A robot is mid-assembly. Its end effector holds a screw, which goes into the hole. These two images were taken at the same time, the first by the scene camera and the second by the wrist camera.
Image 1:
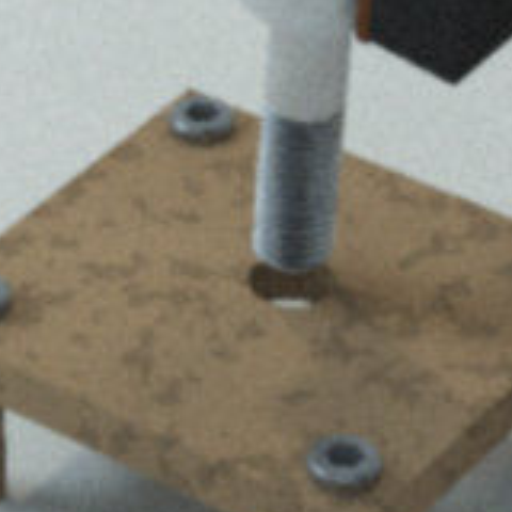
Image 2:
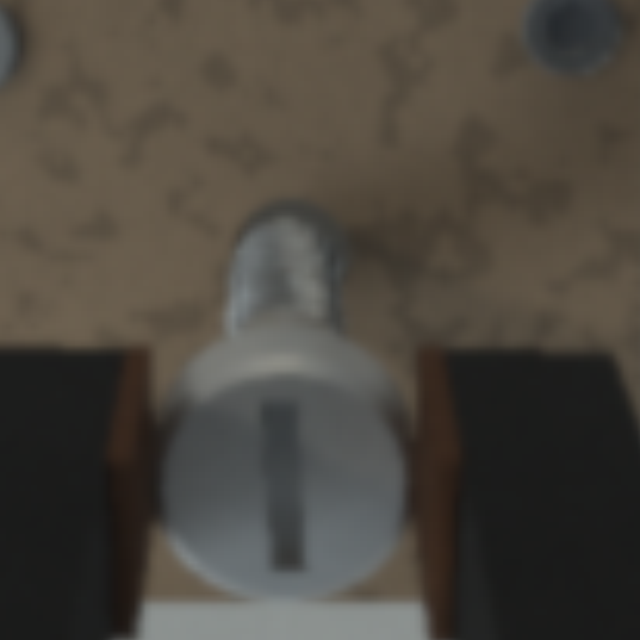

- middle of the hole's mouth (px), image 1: (292,279)
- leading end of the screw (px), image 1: (292,246)
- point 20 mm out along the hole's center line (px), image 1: (297,110)
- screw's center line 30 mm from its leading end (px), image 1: (312,10)
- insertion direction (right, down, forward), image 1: [0.04, 0.85, 0.53]
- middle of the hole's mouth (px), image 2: (291,257)
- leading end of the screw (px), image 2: (285,271)
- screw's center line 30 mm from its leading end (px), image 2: (284,427)
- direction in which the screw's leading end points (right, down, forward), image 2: [0.01, -0.42, 0.91]
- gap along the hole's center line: 4.1 mm
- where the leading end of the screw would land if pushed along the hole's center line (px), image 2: (291,258)
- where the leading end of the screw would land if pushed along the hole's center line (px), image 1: (291,280)
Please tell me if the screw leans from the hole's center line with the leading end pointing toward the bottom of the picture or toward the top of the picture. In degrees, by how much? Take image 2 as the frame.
up, 4°
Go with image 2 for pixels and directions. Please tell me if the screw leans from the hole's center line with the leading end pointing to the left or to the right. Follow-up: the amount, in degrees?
left, 6°
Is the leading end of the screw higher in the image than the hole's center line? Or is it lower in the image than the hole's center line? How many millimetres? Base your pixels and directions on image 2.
lower, 0.1 mm
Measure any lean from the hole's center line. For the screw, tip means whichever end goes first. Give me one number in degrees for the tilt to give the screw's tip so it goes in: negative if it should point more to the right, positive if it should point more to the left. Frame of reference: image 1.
-2°
